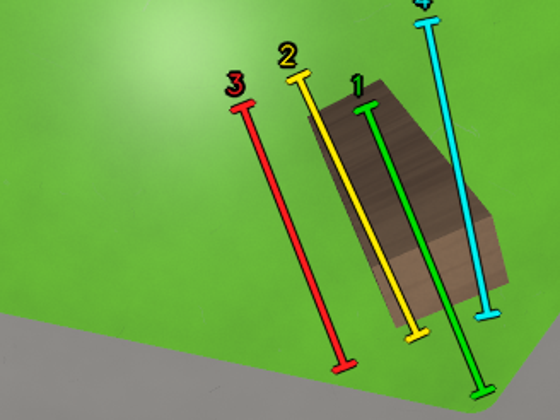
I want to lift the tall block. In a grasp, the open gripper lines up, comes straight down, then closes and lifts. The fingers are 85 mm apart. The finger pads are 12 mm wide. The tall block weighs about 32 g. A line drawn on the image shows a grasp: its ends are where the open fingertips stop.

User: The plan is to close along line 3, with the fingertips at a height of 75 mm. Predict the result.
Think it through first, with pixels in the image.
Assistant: Open fingertips: (242, 106) and (344, 366)
Way in: clear.
Between the pads: nothing. They close 9 mm to the side of it.
Answer: The fingers miss it, and close on air.
